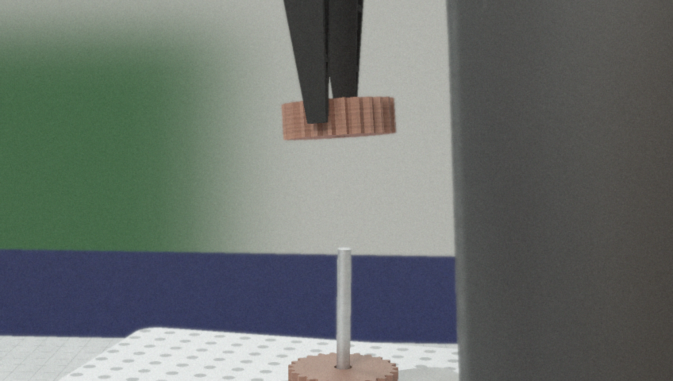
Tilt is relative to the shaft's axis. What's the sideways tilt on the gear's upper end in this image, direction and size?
Left, 4.2°
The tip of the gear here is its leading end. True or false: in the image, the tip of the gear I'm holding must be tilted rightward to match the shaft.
False
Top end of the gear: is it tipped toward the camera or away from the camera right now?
away
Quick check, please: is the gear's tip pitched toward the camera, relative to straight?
Yes
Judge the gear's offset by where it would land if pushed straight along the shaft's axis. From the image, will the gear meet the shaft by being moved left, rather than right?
No
